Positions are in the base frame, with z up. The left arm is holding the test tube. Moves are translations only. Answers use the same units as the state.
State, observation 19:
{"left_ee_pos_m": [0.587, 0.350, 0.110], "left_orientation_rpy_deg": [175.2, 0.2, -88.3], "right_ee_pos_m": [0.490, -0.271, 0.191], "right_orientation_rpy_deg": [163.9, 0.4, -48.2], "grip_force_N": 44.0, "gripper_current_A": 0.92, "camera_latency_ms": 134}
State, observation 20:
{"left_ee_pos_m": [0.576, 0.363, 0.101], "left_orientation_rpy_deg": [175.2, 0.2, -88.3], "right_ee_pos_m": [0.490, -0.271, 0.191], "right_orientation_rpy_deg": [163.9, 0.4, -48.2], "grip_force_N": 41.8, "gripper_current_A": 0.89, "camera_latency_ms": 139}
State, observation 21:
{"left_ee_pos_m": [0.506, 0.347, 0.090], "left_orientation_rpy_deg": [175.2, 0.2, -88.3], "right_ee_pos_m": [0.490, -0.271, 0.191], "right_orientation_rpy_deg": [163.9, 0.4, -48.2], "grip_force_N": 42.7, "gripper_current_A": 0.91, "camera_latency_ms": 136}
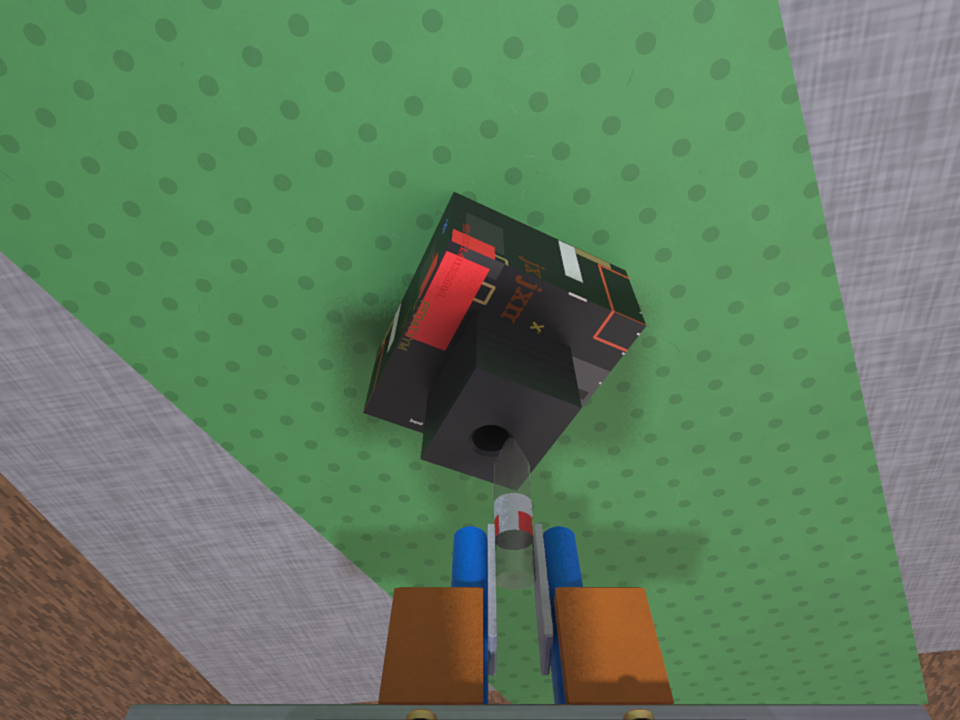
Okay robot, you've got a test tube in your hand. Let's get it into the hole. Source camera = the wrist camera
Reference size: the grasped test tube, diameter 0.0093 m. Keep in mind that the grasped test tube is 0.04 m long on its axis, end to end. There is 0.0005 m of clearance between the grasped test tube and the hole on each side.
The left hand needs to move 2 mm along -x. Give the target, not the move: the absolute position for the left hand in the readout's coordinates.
[0.504, 0.347, 0.090]

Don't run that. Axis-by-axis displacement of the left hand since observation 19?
[-0.081, -0.003, -0.020]

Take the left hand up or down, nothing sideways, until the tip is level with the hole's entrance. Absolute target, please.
[0.506, 0.347, 0.090]
